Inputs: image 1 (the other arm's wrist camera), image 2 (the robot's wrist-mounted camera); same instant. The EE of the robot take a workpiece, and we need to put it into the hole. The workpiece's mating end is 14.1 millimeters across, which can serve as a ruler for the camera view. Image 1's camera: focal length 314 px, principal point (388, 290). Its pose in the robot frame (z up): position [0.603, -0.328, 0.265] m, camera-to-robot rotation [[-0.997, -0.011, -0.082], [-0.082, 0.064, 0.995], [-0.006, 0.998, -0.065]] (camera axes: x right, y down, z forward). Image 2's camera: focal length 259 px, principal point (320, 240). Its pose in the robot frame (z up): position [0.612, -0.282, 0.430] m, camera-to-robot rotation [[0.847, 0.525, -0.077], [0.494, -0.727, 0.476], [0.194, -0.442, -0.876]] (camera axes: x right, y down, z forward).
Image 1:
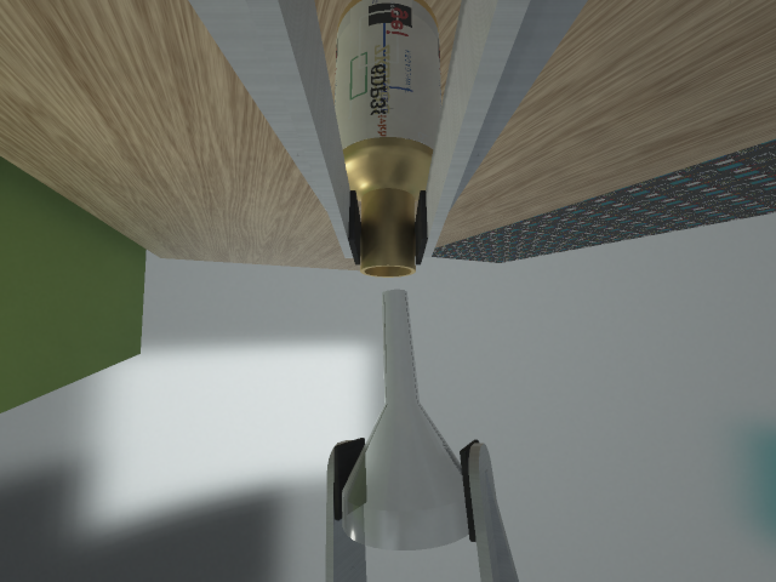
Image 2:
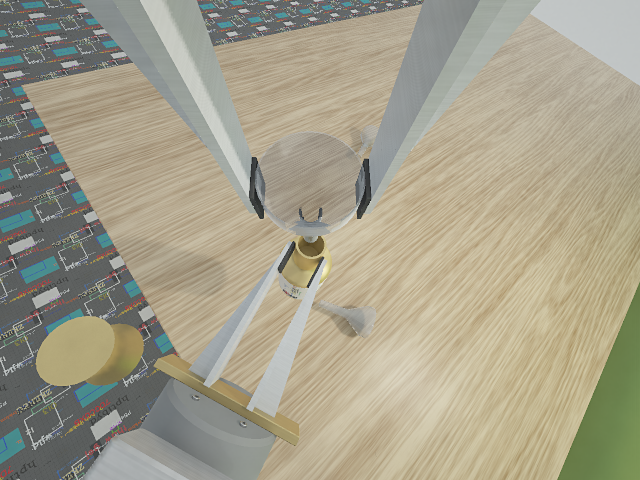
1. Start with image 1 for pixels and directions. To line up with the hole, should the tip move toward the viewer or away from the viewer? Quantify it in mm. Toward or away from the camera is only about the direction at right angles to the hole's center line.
2.3 mm toward
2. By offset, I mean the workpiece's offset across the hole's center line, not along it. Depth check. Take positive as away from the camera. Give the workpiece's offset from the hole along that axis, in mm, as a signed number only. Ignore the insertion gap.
+2.3
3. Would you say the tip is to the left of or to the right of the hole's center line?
right
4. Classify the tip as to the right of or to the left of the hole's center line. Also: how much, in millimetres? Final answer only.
2.9 mm right
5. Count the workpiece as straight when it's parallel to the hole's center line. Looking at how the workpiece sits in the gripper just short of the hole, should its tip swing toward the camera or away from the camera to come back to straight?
Its tip should swing 8° toward the camera.
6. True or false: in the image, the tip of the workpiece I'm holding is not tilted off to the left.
False
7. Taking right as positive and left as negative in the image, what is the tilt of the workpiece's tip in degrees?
-4°
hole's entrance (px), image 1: (388, 271)
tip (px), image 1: (394, 293)
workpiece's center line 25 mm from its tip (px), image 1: (398, 349)
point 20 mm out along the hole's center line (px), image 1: (388, 317)
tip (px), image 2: (310, 235)
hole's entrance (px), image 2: (311, 244)
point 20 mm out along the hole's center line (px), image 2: (314, 234)
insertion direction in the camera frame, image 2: [-0.15, 0.37, 0.92]
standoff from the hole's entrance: 9.2 mm
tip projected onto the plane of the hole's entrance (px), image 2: (309, 240)
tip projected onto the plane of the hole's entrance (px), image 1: (394, 273)
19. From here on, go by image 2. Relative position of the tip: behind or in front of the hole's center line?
behind
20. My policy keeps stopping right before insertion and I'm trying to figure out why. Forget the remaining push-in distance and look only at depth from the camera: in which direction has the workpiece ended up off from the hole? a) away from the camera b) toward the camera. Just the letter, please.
a
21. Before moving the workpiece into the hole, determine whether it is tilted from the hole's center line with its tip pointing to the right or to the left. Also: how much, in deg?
5° right
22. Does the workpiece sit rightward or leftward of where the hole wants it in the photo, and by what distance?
Leftward, 2.4 mm
